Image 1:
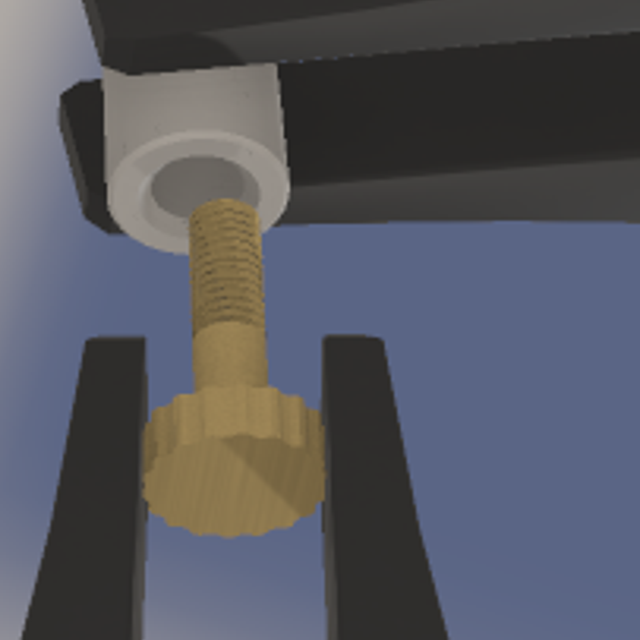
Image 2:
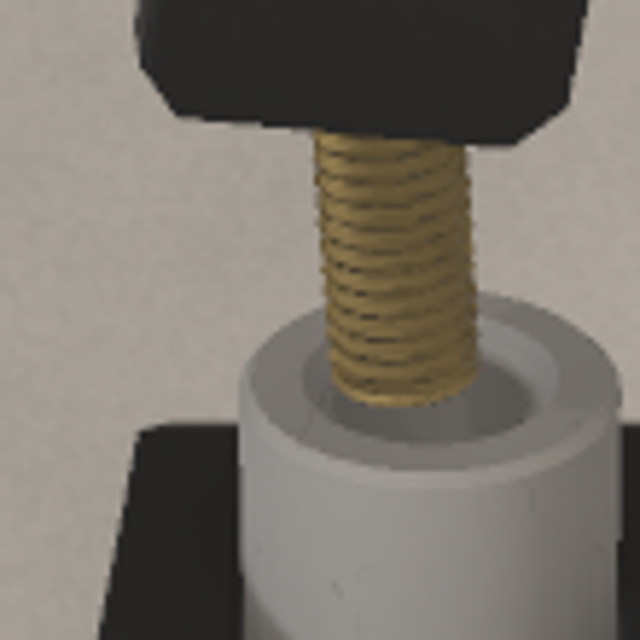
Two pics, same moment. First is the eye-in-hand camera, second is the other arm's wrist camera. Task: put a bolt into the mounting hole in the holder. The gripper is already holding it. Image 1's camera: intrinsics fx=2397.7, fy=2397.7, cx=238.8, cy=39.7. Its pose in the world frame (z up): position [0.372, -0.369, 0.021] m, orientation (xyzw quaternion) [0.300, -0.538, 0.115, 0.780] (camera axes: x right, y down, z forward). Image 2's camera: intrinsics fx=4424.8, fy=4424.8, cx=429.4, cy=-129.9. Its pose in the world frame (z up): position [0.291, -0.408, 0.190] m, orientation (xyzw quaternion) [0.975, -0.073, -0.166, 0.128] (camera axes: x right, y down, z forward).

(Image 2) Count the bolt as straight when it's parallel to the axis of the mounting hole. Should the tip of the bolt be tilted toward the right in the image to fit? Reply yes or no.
no

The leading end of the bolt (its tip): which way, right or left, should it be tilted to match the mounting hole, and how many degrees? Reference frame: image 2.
Left, 3°

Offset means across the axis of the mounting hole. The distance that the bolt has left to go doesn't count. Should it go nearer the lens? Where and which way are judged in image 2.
No

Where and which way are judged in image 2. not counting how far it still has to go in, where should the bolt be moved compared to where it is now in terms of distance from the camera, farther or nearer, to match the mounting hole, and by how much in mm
farther, 1.8 mm

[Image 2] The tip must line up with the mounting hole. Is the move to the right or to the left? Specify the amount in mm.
Right, 0.8 mm

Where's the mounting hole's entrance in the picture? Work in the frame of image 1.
(198, 198)

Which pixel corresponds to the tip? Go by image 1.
(224, 219)

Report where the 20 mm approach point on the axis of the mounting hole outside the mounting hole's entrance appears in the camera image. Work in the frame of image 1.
(215, 435)

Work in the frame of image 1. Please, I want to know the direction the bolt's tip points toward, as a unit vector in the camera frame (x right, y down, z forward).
[-0.04, -0.73, 0.68]

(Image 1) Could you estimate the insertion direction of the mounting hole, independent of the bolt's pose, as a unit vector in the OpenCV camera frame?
[-0.06, -0.69, 0.72]

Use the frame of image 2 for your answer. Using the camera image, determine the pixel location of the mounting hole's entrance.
(429, 376)

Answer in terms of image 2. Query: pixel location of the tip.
(405, 372)

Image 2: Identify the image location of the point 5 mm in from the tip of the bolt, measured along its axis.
(396, 235)

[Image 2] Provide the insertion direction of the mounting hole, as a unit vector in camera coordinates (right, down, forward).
[0.00, 0.91, 0.41]

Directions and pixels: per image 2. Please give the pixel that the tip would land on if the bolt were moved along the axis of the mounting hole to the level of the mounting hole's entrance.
(405, 404)

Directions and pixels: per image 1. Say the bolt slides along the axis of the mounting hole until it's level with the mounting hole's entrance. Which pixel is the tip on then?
(223, 206)

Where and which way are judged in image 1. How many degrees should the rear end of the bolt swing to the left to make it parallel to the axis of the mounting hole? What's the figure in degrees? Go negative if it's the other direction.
-2
